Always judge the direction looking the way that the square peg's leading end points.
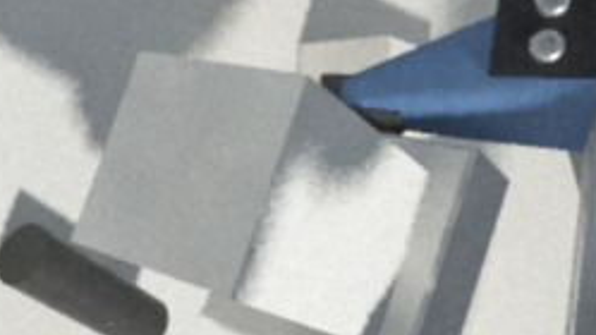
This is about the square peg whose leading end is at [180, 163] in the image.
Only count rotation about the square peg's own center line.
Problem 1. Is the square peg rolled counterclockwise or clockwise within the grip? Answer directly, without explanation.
counterclockwise
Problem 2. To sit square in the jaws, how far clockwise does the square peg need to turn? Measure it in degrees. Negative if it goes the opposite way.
10
